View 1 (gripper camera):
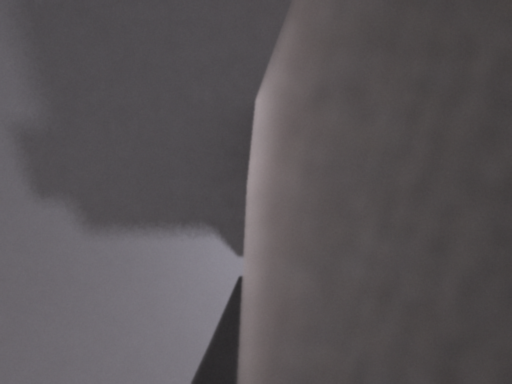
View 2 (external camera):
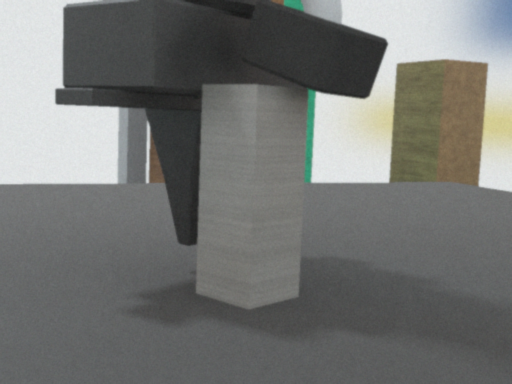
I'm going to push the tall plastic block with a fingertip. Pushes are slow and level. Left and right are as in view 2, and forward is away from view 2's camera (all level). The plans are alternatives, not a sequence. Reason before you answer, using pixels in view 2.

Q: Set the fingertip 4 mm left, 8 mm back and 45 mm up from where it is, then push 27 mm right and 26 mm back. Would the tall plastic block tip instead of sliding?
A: Center of mass: [251, 192]
Path: [181, 139] to [247, 145]
The push is 56 mm up, and the edge of the base is 14 mm past the center of mass.
Tipping takes table friction over about 0.2, and most tables have more.
Answer: Yes

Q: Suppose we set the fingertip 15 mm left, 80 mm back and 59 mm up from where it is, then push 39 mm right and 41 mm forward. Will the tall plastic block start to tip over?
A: Center of mass: [251, 192]
Path: [119, 99] to [248, 106]
The push is 70 mm up, and the edge of the base is 14 mm past the center of mass.
Tipping takes table friction over about 0.2, and most tables have more.
Answer: Yes.

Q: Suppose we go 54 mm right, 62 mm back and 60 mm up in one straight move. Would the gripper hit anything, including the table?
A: Path of the gripper's tip: [189, 244] to [342, 106]
Height above the table: 11 mm to 71 mm
After 4 mm, the body of the gripper hits the tall plastic block at [202, 84].
Answer: Yes.
